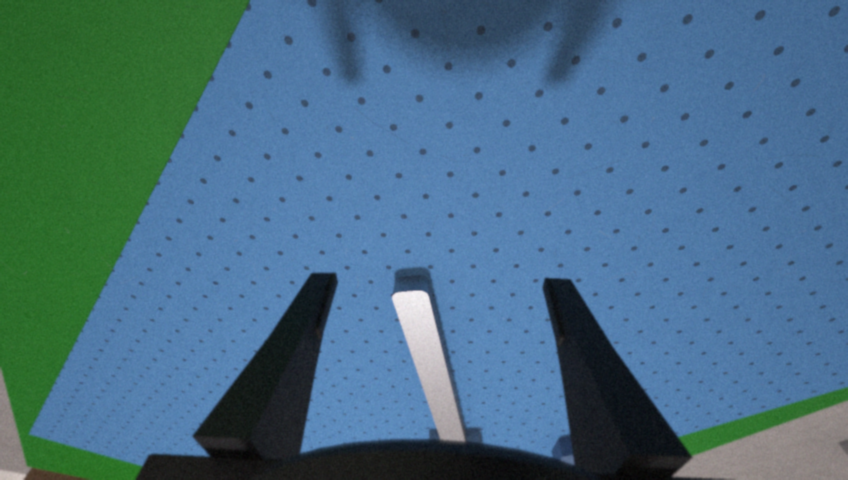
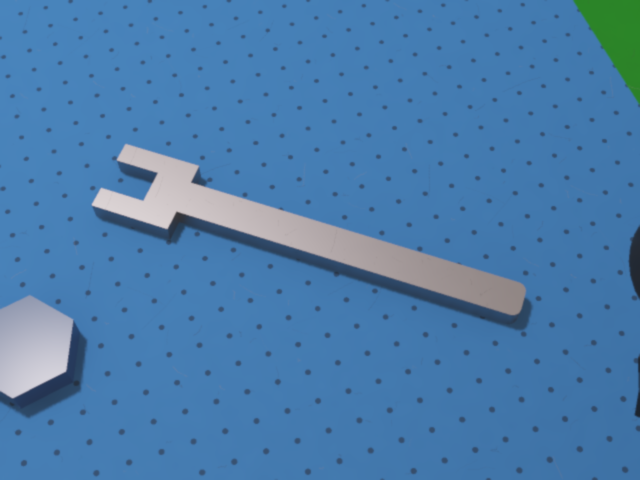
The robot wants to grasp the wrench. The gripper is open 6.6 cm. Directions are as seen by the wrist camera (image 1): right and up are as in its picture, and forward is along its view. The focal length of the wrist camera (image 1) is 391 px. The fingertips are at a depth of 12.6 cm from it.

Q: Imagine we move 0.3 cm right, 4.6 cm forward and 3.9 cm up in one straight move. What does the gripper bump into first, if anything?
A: Nothing

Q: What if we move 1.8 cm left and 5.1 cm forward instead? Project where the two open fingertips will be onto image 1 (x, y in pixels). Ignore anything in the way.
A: (322, 266) and (467, 269)

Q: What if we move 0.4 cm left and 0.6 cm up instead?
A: (324, 258) and (529, 263)

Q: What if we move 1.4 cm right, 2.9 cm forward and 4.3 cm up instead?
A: (388, 162) and (556, 164)

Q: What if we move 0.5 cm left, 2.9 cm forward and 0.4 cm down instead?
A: (340, 280) and (506, 284)
